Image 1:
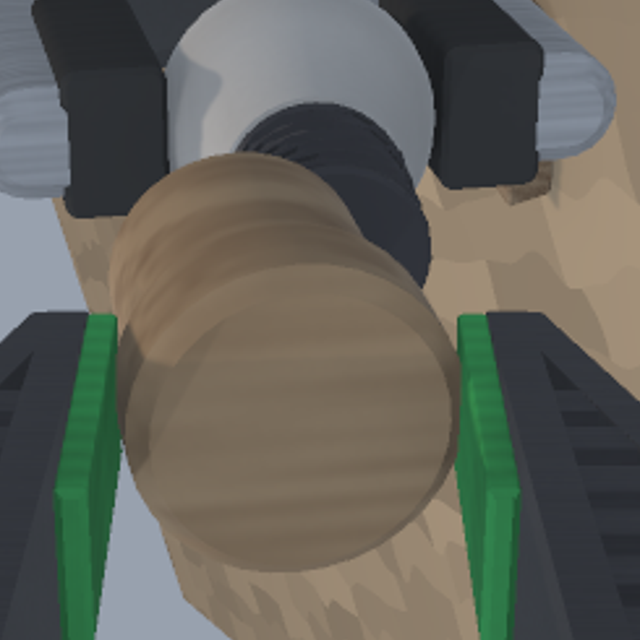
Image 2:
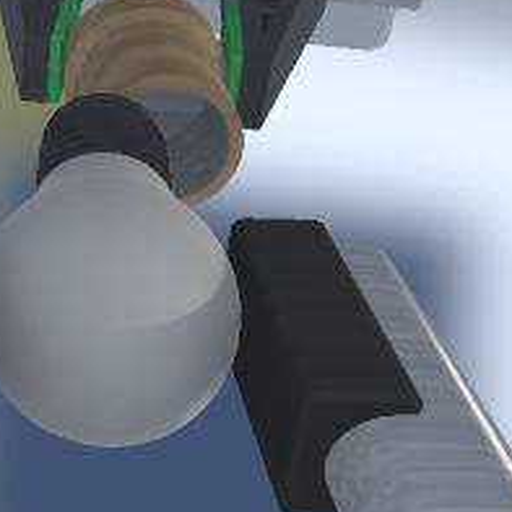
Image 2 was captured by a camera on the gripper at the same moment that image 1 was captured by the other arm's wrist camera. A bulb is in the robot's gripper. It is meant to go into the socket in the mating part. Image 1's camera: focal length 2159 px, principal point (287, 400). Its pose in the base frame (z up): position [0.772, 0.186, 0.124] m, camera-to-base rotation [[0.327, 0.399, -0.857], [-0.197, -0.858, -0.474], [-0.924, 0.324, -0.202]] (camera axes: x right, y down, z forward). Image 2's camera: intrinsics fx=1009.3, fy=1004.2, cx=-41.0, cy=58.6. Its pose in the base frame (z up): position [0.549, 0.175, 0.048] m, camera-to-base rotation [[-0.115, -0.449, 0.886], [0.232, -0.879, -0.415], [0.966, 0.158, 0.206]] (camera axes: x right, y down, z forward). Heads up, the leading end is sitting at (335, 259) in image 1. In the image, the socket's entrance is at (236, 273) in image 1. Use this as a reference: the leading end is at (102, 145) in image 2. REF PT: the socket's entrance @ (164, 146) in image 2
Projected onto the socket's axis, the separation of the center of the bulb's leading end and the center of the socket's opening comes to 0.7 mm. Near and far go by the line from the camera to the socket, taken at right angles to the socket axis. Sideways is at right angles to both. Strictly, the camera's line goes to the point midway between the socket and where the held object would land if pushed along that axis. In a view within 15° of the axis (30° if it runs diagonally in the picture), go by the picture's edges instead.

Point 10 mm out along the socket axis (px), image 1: (214, 219)
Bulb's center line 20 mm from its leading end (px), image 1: (306, 157)
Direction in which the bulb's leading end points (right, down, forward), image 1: [0.09, 0.45, -0.89]
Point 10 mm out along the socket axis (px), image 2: (179, 194)
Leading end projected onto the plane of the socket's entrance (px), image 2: (101, 142)
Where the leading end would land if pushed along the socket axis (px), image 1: (337, 263)

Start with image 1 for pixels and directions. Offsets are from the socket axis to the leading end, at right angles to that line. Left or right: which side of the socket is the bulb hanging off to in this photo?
right

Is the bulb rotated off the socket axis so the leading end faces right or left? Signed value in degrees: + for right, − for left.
-4.7

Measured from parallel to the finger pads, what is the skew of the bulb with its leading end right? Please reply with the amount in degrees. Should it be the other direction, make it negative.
-6.5

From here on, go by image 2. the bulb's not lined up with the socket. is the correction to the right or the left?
to the right
